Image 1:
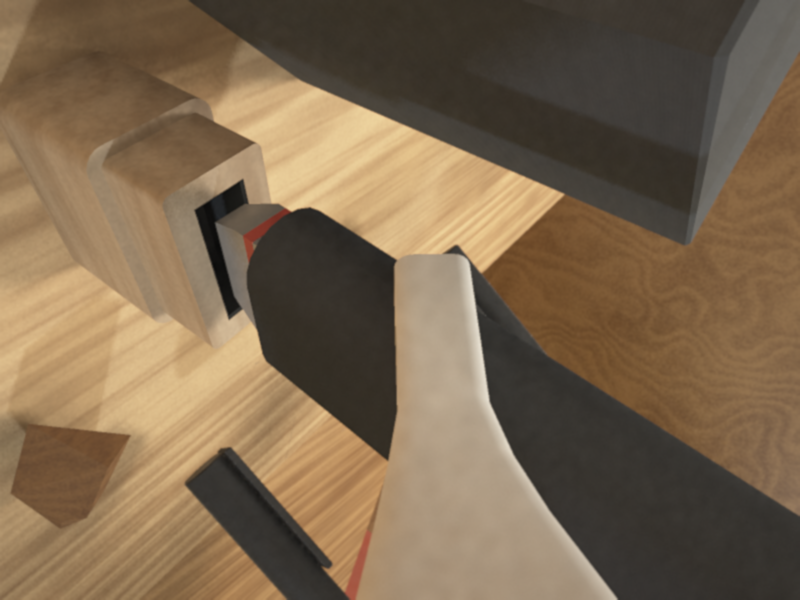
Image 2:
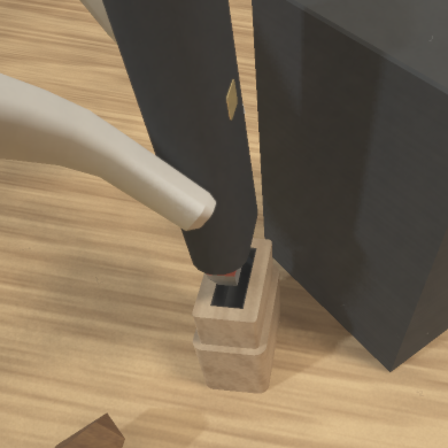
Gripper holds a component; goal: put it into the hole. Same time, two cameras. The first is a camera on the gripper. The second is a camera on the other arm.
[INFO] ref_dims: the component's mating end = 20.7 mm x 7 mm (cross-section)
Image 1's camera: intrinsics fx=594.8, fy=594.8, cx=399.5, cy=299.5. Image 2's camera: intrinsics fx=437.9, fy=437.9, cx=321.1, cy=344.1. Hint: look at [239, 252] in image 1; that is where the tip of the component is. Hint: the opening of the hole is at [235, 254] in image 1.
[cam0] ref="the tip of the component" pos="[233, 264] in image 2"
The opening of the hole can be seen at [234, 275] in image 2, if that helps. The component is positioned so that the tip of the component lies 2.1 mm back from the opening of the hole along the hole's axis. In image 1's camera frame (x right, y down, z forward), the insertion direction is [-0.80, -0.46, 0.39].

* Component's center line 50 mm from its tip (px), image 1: [541, 473]
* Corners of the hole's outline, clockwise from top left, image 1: [197, 210], [241, 182], [265, 289], [230, 317]
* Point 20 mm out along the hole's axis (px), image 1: [338, 318]
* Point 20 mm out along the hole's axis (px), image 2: [226, 216]
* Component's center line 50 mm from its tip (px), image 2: [187, 66]
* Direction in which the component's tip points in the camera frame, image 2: [-0.01, 0.53, 0.85]
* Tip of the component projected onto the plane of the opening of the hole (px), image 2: [233, 269]
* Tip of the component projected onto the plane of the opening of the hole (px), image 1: [229, 246]

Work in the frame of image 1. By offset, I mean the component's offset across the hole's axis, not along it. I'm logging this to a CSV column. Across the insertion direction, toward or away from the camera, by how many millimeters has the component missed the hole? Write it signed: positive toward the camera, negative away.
2.1

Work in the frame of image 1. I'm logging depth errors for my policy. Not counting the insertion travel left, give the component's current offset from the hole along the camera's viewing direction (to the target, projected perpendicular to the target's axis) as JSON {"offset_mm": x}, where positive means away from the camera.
{"offset_mm": -2.1}

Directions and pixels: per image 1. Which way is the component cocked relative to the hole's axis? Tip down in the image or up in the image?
Up

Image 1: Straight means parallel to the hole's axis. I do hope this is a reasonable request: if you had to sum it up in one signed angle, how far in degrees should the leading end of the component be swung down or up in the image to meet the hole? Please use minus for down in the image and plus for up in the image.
-4°

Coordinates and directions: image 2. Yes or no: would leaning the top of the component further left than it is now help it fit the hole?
no

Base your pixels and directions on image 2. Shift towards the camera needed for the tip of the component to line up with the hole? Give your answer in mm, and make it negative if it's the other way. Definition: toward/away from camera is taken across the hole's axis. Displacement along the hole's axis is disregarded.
2.2

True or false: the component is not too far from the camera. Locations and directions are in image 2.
False
